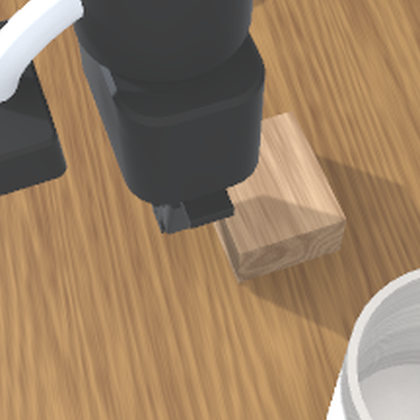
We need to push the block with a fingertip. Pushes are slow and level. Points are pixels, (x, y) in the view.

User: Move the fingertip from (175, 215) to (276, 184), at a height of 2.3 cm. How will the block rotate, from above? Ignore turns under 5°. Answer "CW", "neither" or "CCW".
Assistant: neither

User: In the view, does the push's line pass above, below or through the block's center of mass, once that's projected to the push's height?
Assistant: Through it

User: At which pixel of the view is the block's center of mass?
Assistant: (265, 195)

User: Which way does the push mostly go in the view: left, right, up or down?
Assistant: right
